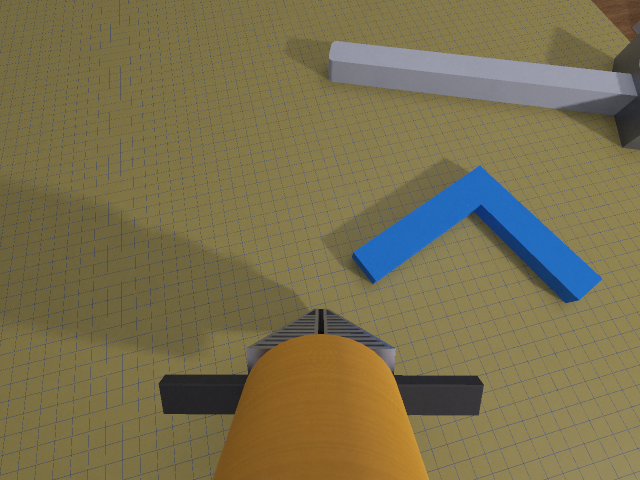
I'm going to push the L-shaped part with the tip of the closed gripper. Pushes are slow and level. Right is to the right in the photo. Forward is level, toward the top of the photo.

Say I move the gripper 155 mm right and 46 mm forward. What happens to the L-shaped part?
It slides, and turns counterclockwise by about 20° (seen from above).

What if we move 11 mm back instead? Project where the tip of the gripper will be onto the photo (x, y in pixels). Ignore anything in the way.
(321, 341)

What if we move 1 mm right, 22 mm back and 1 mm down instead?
(323, 362)

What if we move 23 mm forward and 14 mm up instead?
(320, 275)

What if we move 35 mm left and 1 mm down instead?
(260, 321)
